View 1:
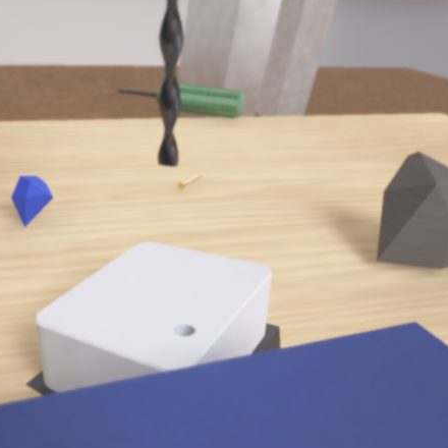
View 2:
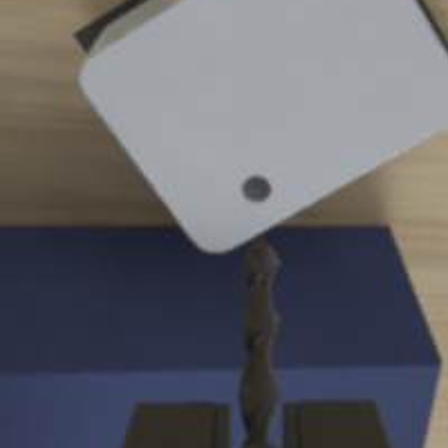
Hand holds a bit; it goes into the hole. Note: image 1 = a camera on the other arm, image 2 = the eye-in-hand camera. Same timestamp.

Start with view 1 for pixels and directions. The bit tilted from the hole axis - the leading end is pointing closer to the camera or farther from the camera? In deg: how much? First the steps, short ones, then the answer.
If it were straight, the bit would be seen about 75° from end-on
It's seen about 70° from end-on
Its tail end leans 75 - 70 = 5° closer to the camera, so its leading end points farther from the camera
Answer: 5° farther

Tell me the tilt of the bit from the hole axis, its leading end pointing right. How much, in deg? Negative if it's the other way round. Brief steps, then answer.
Leading end at (167, 164)
30 mm back along its center line: (171, 22)
If it were straight, that would be at (167, 21)
The difference has a component of 4.1 px right
At about 4.92 px/mm, that's 4.1 / 4.92 = 0.8 mm
Its tail end leans asin(0.8 / 30) = 2° that way, so its leading end points left
Answer: -2

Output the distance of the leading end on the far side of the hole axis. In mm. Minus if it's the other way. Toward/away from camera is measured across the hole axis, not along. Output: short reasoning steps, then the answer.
View 1: leading end at (167, 164), hole at (183, 329)
View 2: leading end at (262, 248), hole at (256, 189)
Let g be the gap along the axis, d the offset away from view 1's camera, and s the offset to the right in view 1
s ≈ -4.3 mm
In view 1 it looks 39.1 mm out along the axis: 0.83 g + 0.55 d + 0.01 s = 39.1
In view 2 it looks 8.7 mm out along the axis: 0.43 g - 0.78 d + 0.46 s = 8.7
Solving: g = 41.2 mm, d = 9.0 mm
Answer: 9.0

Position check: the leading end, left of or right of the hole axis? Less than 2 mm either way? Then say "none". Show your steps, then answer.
Leading end at (167, 164), hole at (183, 329)
Gap along the axis ≈ 41.0 mm
Pushed straight in, it lands at (167, 310)
Its miss has a component of 16.1 px left
Scale that way ≈ 3.75 px/mm
Offset = 16.1 / 3.75 = 4.3 mm
Answer: Left
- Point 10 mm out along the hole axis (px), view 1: (184, 296)
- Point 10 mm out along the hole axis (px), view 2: (256, 212)
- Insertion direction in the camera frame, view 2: [-0.02, -0.30, 0.95]
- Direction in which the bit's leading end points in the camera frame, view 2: [0.00, -0.38, 0.92]
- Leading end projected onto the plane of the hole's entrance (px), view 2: (260, 142)
